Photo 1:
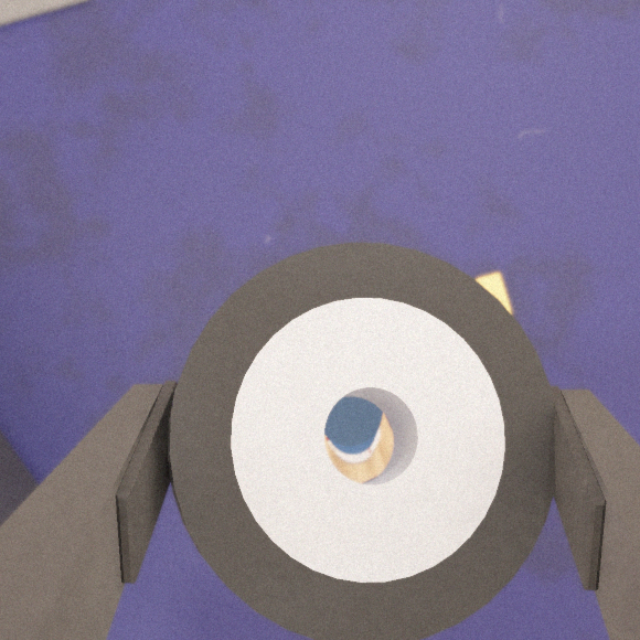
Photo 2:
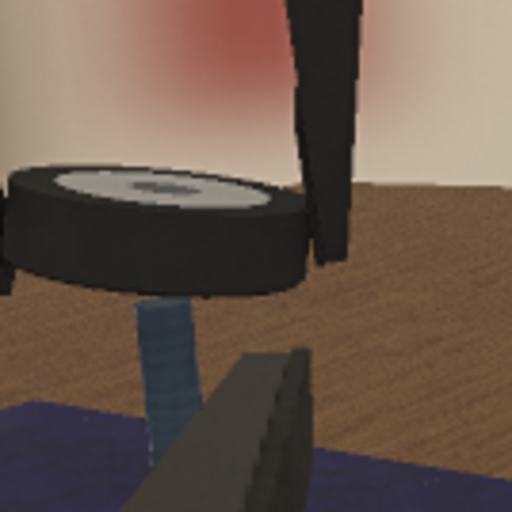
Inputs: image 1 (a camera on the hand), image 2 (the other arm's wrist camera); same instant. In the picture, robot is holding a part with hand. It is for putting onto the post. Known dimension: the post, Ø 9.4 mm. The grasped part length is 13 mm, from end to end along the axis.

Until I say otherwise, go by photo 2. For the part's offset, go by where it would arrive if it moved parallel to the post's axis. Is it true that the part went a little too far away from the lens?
No
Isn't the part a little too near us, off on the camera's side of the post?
Yes
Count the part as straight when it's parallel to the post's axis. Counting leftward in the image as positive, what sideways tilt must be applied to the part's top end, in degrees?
12°
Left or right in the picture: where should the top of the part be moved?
Left
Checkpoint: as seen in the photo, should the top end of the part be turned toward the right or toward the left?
left
